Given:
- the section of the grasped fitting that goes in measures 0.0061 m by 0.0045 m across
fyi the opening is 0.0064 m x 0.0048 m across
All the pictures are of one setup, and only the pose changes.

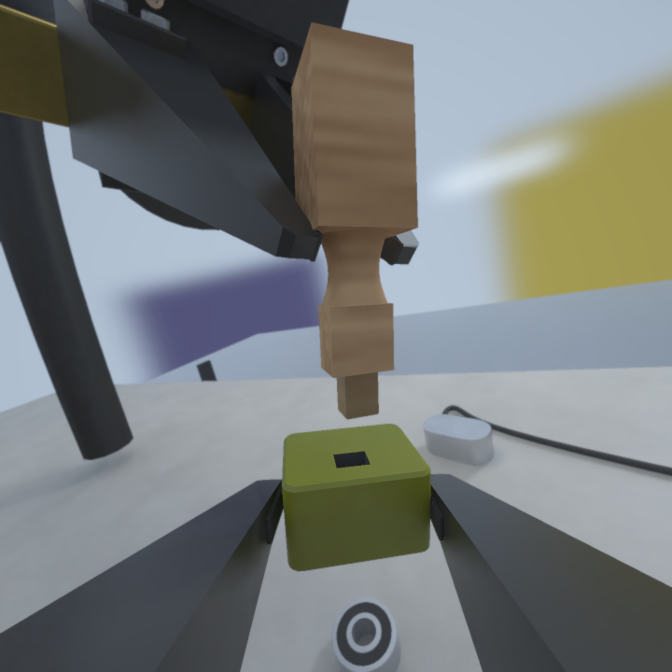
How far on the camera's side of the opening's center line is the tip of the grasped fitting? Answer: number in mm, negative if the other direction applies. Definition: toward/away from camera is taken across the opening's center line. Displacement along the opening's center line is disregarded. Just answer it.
+2

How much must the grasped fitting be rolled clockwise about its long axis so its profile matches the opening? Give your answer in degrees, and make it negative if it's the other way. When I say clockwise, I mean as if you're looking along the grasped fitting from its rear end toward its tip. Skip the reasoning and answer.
+10
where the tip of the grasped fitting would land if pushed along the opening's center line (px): [359, 465]
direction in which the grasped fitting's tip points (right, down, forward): [0.04, 0.99, 0.15]
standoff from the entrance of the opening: 10 mm

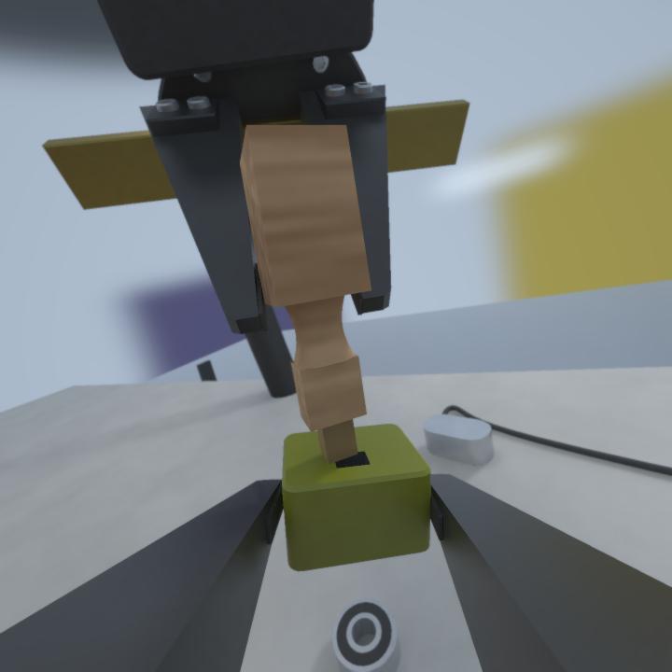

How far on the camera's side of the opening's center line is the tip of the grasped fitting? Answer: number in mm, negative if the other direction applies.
-1

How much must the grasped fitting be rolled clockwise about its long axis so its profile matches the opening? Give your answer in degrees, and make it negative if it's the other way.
+12
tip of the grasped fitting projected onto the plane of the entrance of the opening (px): [339, 456]
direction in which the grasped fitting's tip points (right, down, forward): [0.15, 0.97, 0.20]
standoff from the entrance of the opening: 1 mm

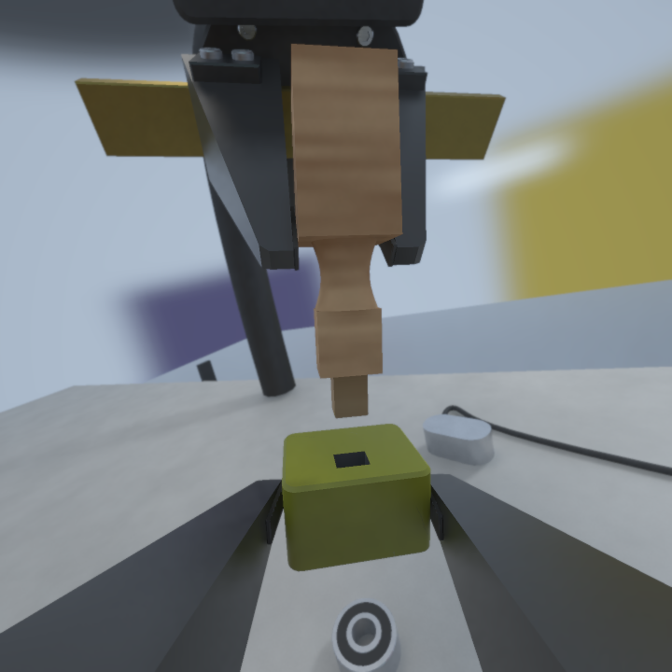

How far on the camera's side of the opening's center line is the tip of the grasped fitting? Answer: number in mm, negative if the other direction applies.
0

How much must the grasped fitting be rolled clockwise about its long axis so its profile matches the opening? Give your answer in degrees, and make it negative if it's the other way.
0
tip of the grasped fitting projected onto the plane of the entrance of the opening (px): [351, 459]
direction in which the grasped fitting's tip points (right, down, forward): [0.04, 0.98, 0.17]
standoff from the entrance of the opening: 10 mm

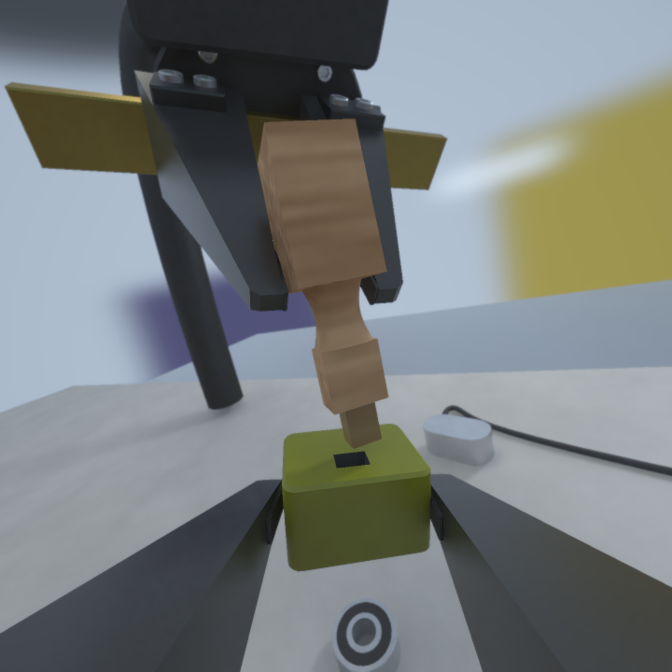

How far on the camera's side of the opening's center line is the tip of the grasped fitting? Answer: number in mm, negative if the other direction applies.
-2

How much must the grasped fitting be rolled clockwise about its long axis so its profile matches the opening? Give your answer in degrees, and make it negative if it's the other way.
+11
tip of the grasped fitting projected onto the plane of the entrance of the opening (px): [363, 453]
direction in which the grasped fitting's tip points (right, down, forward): [0.20, 0.97, 0.12]
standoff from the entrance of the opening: 3 mm

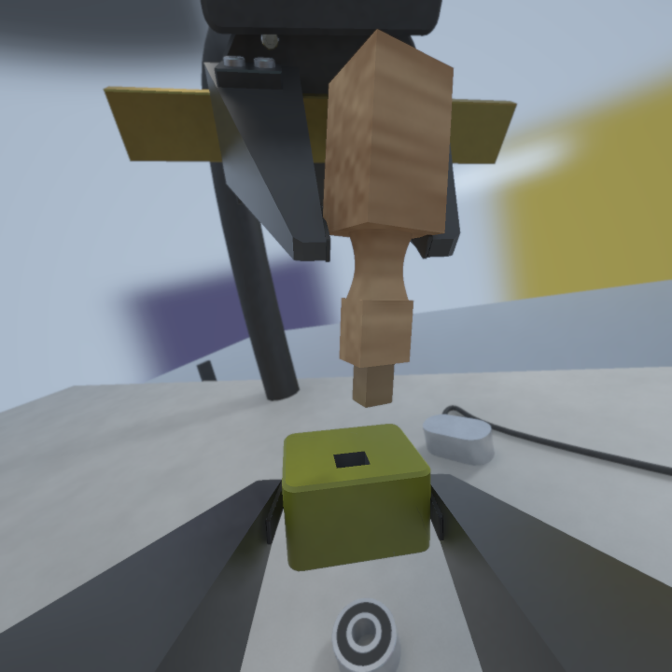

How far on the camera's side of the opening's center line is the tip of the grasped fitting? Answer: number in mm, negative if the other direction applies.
-2

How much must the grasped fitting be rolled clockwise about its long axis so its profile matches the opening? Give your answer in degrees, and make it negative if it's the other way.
+21
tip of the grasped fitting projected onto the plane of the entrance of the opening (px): [373, 454]
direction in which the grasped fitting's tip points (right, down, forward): [-0.03, 0.99, 0.16]
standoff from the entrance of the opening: 11 mm

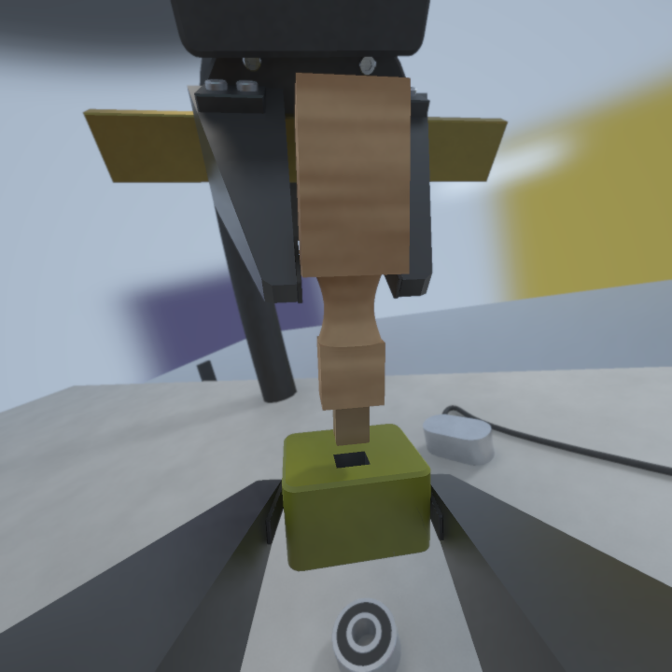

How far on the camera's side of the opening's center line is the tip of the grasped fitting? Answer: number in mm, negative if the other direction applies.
0

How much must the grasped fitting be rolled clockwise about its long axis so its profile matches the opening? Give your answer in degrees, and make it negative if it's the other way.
-1
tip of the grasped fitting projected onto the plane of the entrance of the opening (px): [351, 459]
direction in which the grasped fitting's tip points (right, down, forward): [0.03, 0.97, 0.25]
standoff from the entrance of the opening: 4 mm

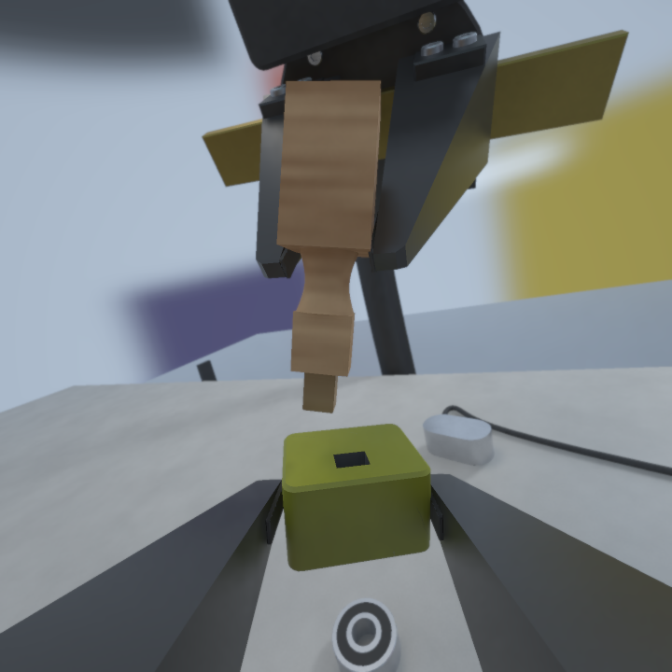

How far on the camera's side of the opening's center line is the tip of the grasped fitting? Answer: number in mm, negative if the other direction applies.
-5

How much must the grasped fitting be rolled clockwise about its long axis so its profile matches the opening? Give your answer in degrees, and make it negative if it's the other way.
-15
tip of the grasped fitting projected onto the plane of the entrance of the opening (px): [321, 447]
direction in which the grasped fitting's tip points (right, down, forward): [-0.07, 0.98, 0.16]
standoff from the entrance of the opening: 9 mm

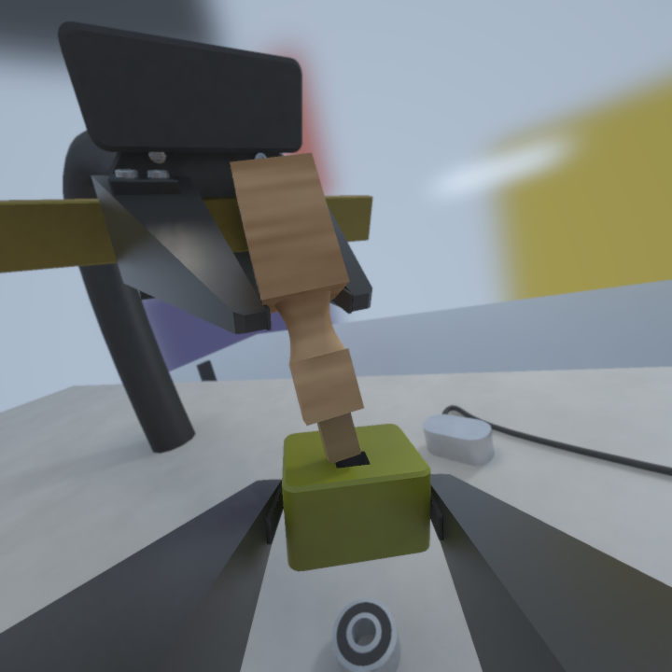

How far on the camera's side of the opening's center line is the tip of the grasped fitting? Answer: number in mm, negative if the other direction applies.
+1

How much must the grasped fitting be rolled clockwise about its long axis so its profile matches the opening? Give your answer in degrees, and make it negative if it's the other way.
+6
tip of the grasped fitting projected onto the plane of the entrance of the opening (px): [343, 461]
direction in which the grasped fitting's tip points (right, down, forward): [0.25, 0.97, -0.05]
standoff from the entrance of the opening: 1 mm
